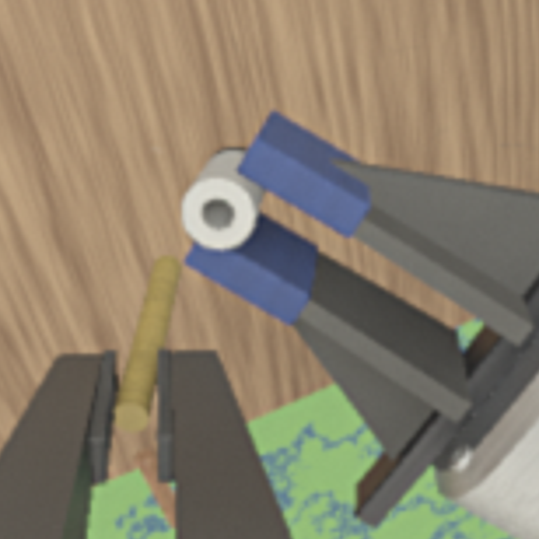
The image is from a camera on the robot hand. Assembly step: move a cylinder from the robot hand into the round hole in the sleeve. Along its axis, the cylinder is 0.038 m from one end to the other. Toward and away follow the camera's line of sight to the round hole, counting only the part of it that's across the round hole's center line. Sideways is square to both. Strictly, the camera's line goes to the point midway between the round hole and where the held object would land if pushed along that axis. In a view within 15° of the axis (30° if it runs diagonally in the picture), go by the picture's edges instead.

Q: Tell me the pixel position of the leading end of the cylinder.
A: x=167, y=267

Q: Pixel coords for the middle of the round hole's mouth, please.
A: x=217, y=215

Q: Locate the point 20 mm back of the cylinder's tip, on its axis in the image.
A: x=150, y=338

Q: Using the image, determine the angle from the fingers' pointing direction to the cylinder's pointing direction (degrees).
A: 16

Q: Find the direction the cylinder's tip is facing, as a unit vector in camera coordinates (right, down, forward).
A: [0.14, -0.52, 0.84]

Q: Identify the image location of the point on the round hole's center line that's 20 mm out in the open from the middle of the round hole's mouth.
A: x=194, y=258

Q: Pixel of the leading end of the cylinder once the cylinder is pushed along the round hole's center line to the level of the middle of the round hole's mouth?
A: x=175, y=254

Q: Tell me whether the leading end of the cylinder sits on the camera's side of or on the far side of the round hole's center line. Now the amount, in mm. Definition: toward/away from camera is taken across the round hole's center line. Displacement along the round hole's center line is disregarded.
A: 9.6 mm to the far side

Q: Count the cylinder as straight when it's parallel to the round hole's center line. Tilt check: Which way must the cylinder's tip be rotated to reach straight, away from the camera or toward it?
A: The tip must be rotated 5° away from the camera.

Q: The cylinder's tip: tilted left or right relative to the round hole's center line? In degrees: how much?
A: 8° left
